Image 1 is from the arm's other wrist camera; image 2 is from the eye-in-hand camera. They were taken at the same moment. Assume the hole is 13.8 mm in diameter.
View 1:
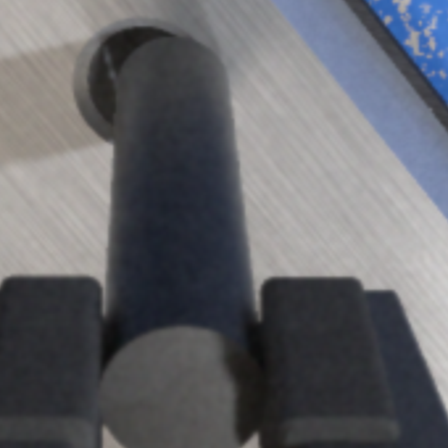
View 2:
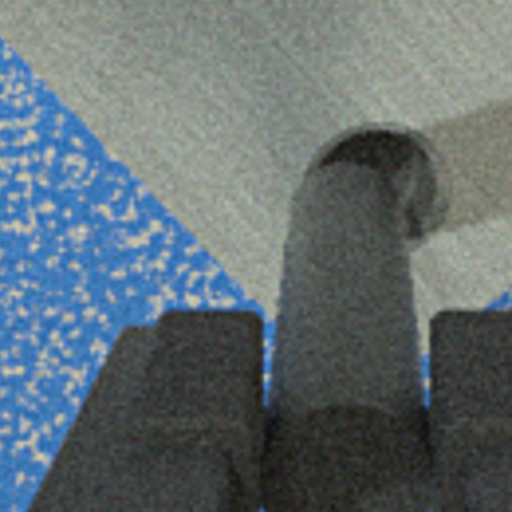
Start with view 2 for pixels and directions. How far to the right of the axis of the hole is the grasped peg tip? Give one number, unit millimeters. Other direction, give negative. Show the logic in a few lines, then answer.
Leading end at (346, 219), hole at (377, 193)
Gap along the axis ≈ 3.7 mm
Pushed straight in, it lands at (342, 205)
Its miss has a component of 37.0 px to the left
Scale that way ≈ 9.15 px/mm
Offset = 37.0 / 9.15 = 4.0 mm
So: -4.0
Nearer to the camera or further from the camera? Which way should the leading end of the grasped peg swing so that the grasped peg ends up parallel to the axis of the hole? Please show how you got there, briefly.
If it were straight, the grasped peg would be seen about 25° from end-on
It's seen about 19° from end-on
Its tail end leans 25 - 19 = 6° nearer to the camera, so its leading end points further from the camera
So: nearer
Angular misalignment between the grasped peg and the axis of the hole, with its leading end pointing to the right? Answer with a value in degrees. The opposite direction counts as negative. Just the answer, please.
6
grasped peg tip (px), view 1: (173, 88)
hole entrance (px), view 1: (143, 86)
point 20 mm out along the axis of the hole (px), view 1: (118, 152)
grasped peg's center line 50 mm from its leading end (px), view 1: (181, 344)
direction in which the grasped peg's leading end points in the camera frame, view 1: [0.00, -0.37, 0.93]
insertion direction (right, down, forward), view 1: [0.12, -0.30, 0.95]
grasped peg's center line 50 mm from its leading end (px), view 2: (346, 439)
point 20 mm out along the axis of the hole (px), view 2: (406, 272)
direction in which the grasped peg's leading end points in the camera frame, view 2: [0.00, -0.21, 0.98]
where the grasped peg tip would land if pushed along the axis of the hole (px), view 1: (176, 77)
